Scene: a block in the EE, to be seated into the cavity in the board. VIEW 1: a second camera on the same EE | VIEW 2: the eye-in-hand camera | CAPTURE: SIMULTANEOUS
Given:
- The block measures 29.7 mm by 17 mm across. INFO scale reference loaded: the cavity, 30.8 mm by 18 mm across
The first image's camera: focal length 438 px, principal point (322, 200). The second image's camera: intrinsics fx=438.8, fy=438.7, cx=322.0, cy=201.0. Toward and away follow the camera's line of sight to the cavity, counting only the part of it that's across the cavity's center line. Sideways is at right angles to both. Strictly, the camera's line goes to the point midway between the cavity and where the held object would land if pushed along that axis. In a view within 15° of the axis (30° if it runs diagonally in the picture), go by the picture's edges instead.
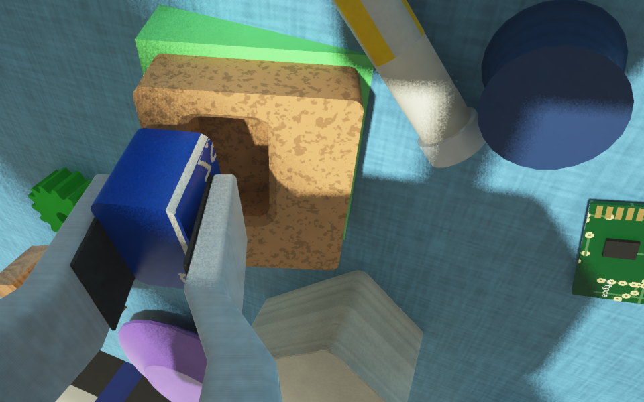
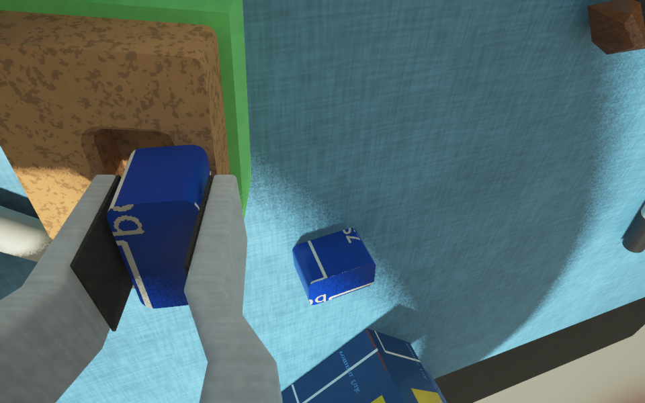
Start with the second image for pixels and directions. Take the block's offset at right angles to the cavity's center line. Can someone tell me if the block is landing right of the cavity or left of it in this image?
It's landing right of it.

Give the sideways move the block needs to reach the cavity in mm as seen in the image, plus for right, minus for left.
-8.9 mm

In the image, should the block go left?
Yes

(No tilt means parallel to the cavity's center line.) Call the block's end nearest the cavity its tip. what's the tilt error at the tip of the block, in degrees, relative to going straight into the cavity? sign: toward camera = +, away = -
-8.9°

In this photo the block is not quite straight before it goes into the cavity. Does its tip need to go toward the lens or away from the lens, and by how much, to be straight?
Toward the lens, 8.9°

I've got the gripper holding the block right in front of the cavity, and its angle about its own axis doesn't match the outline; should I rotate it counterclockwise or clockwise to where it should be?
Rotate it 4.2° clockwise.

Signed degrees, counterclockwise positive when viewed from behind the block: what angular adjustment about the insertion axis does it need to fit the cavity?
-4.2

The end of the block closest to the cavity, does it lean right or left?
It leans left.

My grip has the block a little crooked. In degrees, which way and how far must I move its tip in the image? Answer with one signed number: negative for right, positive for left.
-3.8°
